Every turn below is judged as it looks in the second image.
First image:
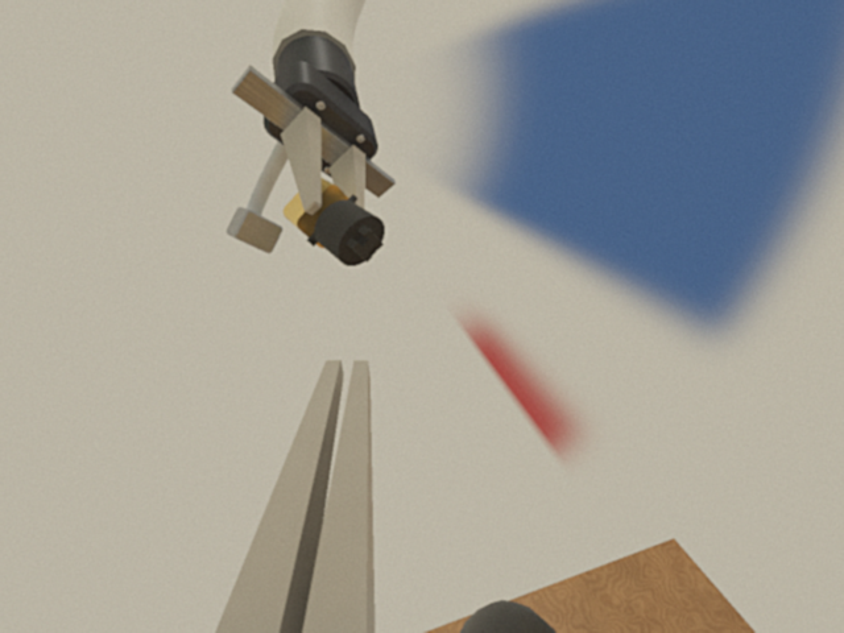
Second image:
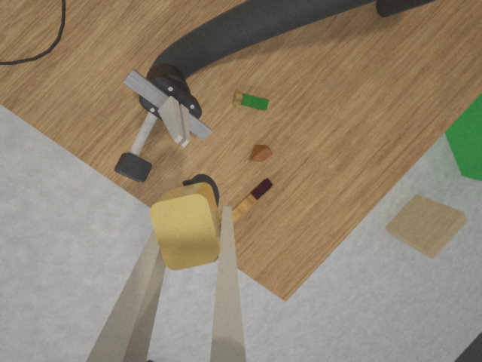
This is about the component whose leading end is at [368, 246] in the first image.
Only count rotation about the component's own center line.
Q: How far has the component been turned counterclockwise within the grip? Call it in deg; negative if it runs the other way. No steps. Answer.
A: 12
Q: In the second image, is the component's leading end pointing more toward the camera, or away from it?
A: away
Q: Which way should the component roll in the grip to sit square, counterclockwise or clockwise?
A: clockwise
